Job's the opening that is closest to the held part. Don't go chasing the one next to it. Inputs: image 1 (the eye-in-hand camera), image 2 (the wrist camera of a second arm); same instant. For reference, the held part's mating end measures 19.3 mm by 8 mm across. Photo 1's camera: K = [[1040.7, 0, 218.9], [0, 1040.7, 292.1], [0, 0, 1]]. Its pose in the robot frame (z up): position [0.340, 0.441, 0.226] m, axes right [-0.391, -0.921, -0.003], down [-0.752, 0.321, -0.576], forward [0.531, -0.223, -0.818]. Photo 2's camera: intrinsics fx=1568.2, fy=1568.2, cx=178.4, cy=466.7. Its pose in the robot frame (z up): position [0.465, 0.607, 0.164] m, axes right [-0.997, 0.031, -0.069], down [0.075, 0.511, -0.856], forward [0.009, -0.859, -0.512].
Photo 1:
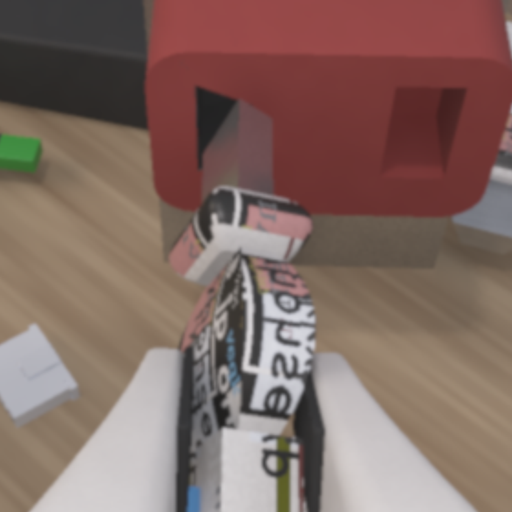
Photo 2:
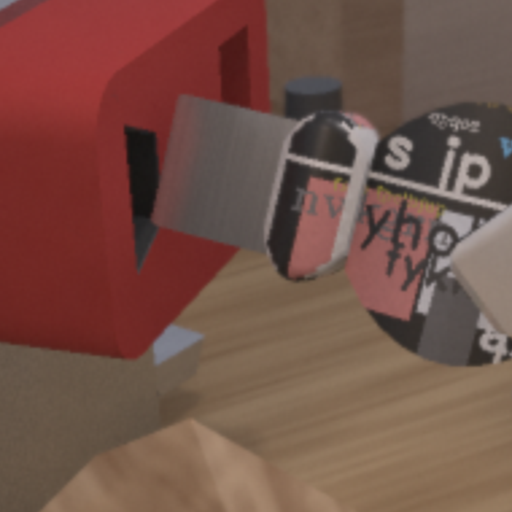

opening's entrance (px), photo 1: (224, 130)
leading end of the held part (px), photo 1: (240, 130)
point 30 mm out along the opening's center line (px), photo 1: (219, 255)
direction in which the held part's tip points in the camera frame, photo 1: [0.02, -0.90, 0.43]
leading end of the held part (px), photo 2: (173, 159)
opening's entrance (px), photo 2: (145, 189)
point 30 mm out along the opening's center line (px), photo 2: (338, 206)
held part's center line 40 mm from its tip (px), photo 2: (433, 223)
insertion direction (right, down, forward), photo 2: [-0.92, -0.15, 0.37]
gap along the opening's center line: 3.4 mm
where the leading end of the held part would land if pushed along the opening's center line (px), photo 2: (152, 157)
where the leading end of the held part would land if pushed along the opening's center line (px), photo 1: (240, 117)
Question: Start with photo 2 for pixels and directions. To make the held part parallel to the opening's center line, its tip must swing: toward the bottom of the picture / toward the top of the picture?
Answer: down
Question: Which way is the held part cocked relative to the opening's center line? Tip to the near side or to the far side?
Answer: near side
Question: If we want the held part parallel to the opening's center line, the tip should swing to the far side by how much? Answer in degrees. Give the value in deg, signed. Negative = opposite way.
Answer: 4
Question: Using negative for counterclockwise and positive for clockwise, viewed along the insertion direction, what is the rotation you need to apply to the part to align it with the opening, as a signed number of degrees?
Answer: -21°
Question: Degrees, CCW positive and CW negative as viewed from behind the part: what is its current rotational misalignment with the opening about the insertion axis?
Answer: -21°
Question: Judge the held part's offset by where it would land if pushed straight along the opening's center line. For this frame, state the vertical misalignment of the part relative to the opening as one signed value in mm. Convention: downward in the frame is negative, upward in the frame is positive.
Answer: +4.7 mm
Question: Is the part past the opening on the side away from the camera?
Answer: Yes
